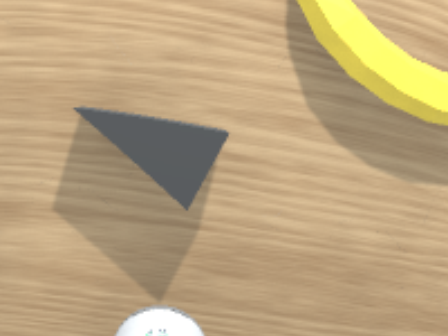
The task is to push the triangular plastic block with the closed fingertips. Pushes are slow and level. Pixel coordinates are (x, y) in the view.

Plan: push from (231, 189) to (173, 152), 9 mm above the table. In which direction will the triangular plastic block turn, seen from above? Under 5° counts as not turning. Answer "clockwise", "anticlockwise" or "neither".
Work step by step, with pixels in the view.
In the view, it goes mostly left.
The center of mass is at (164, 147).
The push's line passes through the center of mass.
Pushing left, through the center of mass, slides it with almost no turn.
Answer: neither
